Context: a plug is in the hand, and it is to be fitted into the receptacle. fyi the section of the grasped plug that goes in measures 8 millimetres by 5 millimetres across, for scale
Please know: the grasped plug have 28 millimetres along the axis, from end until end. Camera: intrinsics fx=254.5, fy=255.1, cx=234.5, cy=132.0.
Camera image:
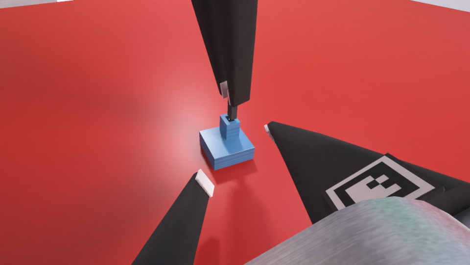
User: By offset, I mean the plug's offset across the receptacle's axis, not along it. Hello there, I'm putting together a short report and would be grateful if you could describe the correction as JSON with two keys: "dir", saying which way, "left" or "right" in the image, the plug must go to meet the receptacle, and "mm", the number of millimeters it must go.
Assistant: {"dir": "left", "mm": 2}
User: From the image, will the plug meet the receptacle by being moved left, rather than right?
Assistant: Yes
